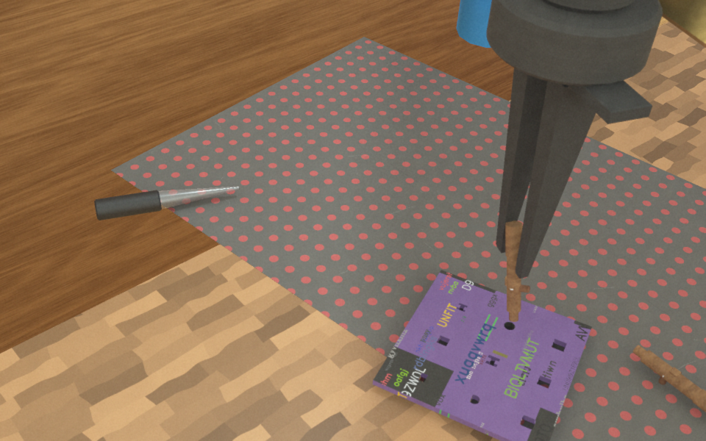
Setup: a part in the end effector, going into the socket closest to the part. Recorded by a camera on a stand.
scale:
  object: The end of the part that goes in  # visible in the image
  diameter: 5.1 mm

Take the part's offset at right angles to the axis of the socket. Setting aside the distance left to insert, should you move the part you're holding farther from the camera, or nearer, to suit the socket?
Farther
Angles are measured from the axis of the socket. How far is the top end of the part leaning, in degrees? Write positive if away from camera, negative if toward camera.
+16°
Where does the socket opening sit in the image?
[509, 325]
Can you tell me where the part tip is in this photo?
[513, 319]
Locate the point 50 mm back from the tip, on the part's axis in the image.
[513, 233]
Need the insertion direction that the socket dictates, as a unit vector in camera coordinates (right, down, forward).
[-0.05, 0.76, 0.65]
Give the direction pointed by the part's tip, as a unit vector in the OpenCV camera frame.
[0.07, 0.93, 0.36]
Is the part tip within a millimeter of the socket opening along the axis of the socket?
no
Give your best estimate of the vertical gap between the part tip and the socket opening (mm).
8 mm
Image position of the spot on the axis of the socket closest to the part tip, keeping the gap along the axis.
[512, 315]
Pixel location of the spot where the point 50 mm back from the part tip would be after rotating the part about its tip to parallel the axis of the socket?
[532, 251]
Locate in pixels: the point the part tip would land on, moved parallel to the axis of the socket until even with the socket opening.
[510, 330]
